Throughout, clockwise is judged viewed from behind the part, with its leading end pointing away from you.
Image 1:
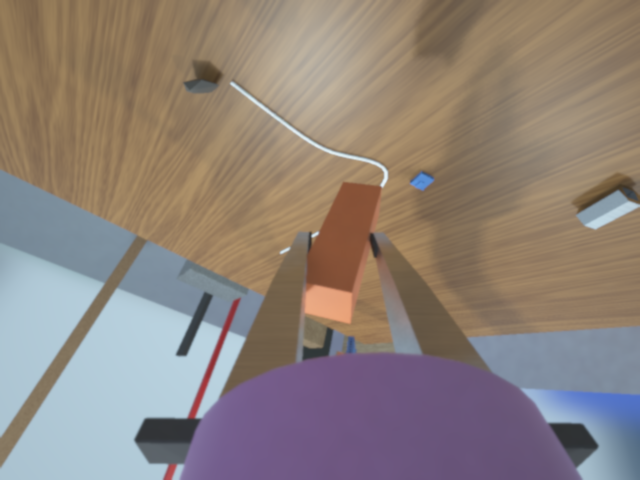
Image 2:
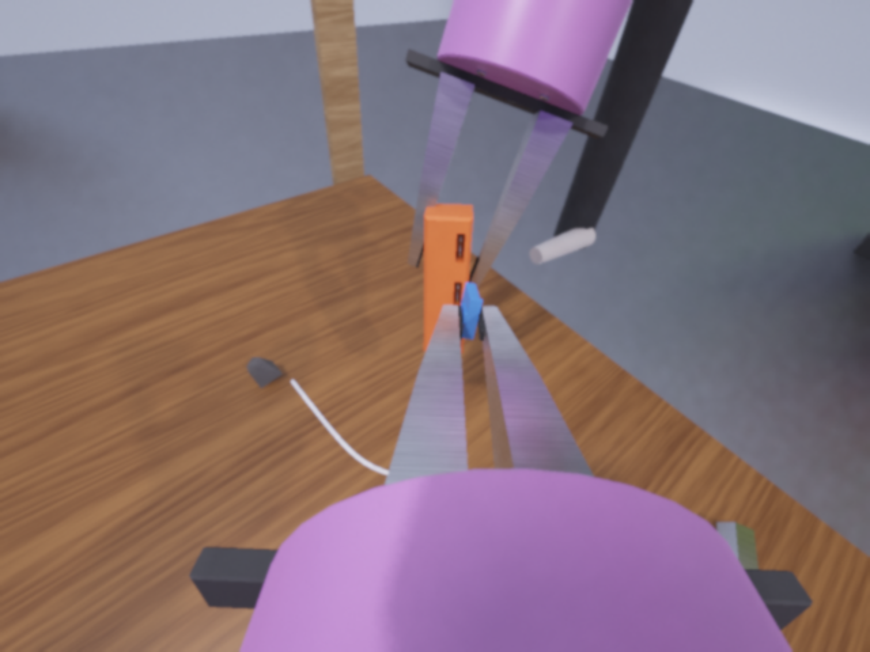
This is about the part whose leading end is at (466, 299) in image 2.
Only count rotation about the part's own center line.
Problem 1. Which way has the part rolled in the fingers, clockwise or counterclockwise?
clockwise
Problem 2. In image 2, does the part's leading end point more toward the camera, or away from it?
away
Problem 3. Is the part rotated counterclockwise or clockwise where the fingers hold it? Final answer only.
clockwise
